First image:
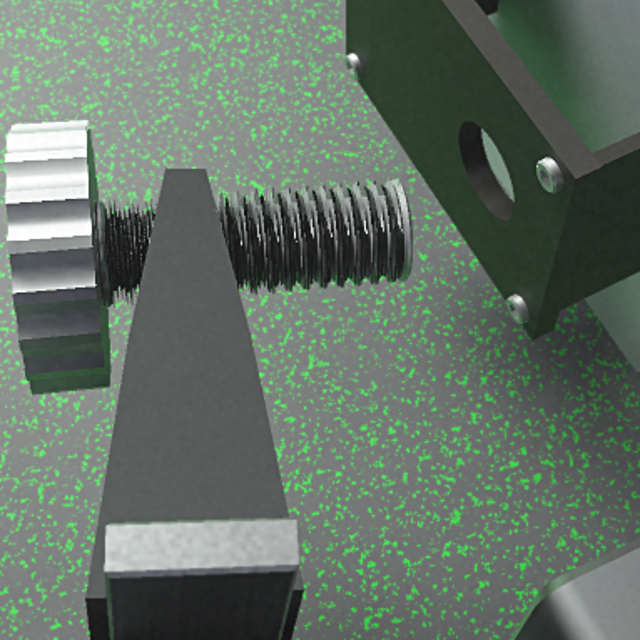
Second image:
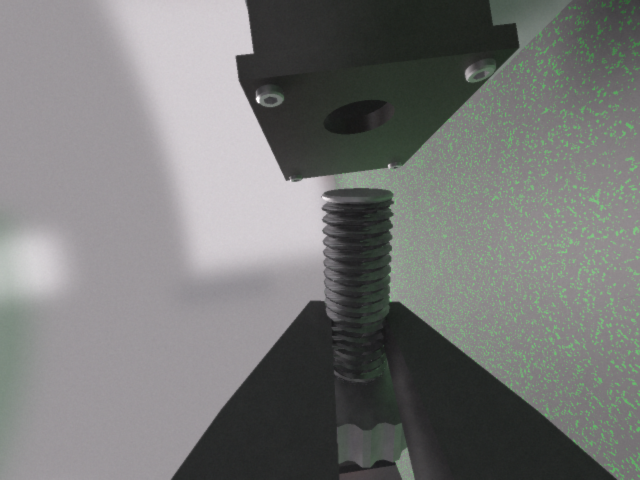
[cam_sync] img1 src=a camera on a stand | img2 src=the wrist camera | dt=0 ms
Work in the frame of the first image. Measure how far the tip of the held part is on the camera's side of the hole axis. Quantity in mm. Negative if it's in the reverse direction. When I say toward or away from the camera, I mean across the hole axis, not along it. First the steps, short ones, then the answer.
The first image: tip at [402, 230], hole at [485, 170]
The second image: tip at [357, 192], hole at [358, 119]
Let g be the gap along the axis, d the offset away from the first image's camera, and s the offset downward in the first image
s ≈ 3.9 mm
In the first image it looks 18.7 mm out along the axis: 0.93 g + 0.36 d = 18.7
In the second image it looks -3.1 mm across the axis (right is positive): 0.76 d + 0.65 s = -3.1
Solving: g = 23.0 mm, d = -7.4 mm
Final answer: 7.4
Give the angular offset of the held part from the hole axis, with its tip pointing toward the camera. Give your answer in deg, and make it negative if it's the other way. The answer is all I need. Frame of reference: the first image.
5
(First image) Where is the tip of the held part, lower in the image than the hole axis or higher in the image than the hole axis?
Lower
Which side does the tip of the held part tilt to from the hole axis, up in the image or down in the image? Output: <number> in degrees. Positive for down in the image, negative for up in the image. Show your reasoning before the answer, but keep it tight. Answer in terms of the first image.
Tip at [402, 230]
50 mm back along its center line: [131, 251]
If it were straight, that would be at [155, 341]
The difference has a component of 92.5 px up in the image
At about 5.6 px/mm, that's 92.5 / 5.6 = 16.5 mm
Its back end leans asin(16.5 / 50) = 19° that way, so its tip points down in the image
Final answer: 19
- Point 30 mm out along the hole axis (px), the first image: [351, 230]
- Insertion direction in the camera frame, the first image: [0.88, -0.40, 0.26]
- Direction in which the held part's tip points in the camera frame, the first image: [0.98, -0.08, 0.18]
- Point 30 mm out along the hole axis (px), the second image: [372, 218]
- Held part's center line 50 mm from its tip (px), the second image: [356, 347]
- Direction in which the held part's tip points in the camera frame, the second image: [-0.03, -0.95, -0.30]
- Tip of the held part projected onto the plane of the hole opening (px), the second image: [345, 109]
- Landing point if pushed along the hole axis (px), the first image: [506, 183]
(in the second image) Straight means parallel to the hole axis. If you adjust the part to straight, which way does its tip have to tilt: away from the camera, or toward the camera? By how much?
Away from the camera, 18 degrees
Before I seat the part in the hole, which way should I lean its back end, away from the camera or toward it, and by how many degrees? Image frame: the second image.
Toward the camera, by 18 degrees.
